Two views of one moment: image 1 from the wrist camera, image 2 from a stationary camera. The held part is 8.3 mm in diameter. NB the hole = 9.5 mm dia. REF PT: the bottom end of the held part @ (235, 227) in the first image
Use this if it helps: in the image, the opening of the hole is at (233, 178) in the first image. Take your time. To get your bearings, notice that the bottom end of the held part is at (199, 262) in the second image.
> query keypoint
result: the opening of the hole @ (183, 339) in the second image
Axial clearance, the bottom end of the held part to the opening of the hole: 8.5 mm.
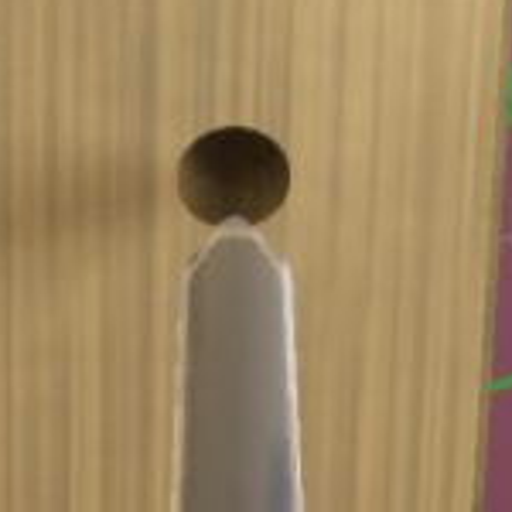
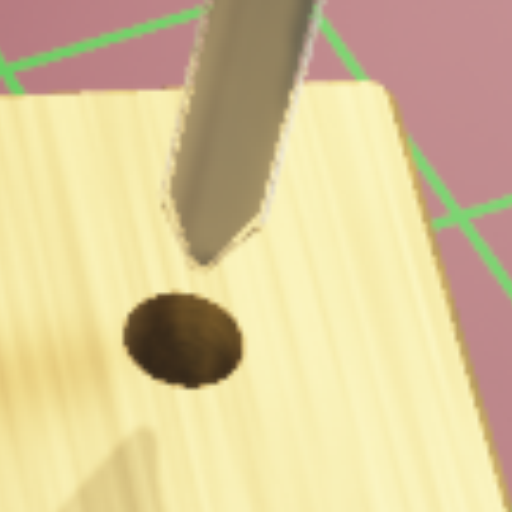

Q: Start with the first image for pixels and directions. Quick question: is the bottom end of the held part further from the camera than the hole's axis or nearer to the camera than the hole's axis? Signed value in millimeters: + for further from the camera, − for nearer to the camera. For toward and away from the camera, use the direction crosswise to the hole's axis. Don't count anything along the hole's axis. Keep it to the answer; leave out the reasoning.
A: -0.7
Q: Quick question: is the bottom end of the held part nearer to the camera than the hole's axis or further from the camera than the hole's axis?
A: nearer
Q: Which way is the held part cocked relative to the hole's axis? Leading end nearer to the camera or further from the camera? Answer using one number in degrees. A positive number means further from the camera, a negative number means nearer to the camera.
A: -1.4
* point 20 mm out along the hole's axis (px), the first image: (235, 323)
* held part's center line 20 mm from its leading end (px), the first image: (235, 394)
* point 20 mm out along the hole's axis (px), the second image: (224, 170)
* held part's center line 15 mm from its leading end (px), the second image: (230, 135)
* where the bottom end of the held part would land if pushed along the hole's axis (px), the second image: (182, 332)
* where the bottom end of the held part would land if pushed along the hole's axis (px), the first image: (234, 170)
